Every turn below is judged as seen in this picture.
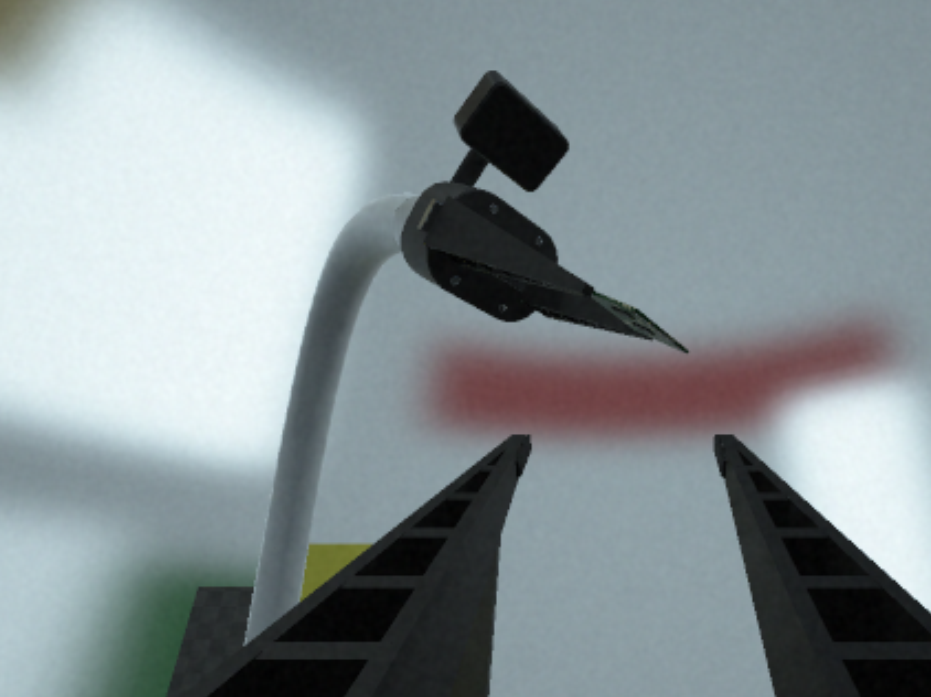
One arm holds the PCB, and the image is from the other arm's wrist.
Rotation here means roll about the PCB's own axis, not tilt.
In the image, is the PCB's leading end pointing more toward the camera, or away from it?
Toward
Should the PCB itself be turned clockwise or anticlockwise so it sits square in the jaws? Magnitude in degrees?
3 degrees anticlockwise
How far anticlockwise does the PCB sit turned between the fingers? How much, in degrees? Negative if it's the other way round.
-3
